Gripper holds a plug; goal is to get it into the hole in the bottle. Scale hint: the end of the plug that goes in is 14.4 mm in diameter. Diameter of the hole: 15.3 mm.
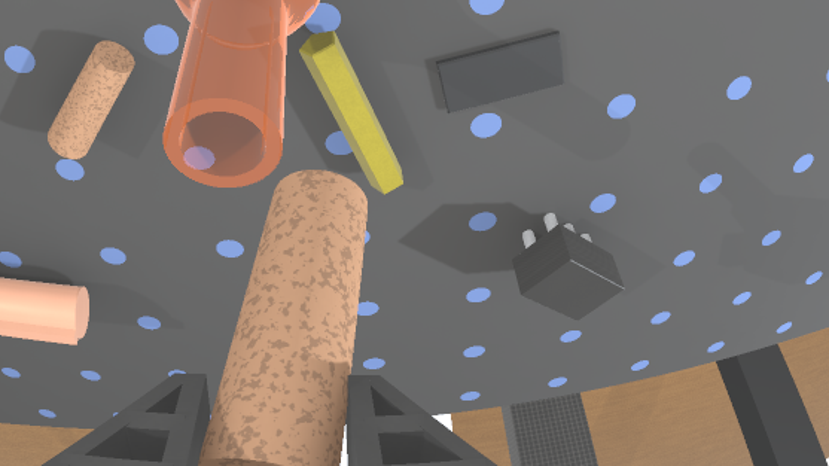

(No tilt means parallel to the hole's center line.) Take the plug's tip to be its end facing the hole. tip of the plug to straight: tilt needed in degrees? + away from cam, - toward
+3°
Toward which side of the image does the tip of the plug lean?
Right
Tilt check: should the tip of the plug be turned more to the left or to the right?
left
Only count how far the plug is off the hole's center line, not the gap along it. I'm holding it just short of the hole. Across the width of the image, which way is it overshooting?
To the right.
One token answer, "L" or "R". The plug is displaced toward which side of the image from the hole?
R
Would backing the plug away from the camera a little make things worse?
No
